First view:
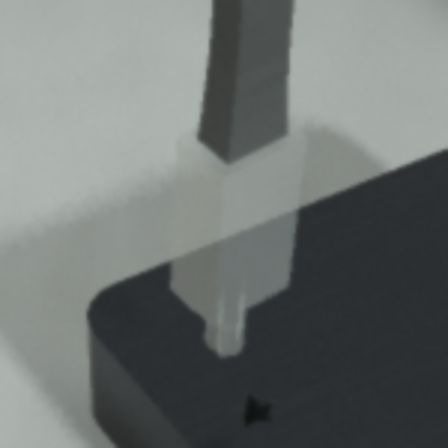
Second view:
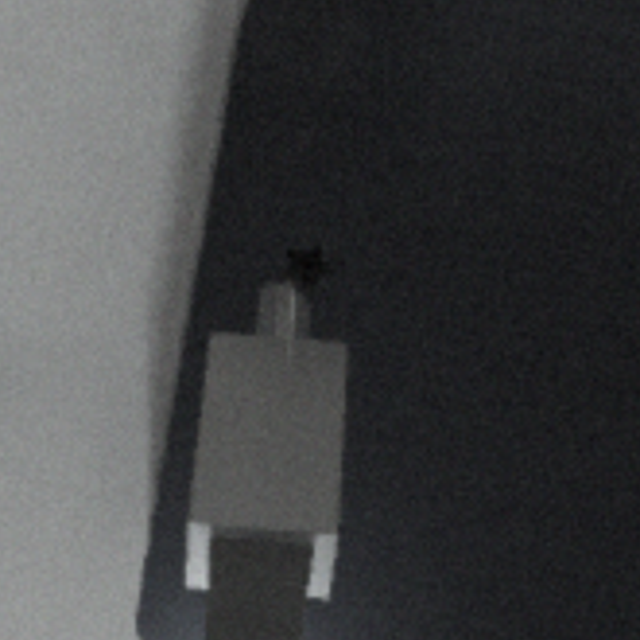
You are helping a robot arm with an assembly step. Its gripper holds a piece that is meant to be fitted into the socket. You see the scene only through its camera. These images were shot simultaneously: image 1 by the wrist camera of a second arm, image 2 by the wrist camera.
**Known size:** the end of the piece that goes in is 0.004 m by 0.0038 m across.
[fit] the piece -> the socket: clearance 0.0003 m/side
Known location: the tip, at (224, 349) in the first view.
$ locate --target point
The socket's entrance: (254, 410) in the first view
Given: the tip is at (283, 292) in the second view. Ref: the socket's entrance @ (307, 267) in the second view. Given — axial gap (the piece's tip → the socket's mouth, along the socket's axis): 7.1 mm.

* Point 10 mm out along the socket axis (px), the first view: (259, 336)
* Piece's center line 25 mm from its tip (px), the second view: (260, 557)
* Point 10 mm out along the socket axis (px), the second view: (302, 354)
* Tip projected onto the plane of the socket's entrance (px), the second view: (288, 231)
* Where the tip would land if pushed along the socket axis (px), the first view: (221, 401)

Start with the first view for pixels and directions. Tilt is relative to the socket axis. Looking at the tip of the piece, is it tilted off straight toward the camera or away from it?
Away

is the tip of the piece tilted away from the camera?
yes

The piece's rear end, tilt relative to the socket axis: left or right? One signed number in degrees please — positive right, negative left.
2

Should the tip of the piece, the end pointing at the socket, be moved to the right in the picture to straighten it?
Yes

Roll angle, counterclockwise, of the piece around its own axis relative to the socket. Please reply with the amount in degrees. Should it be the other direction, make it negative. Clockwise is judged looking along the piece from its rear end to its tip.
7

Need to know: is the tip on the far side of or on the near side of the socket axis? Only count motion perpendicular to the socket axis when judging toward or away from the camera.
Far side

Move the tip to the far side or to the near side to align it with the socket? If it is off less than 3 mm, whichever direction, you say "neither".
neither
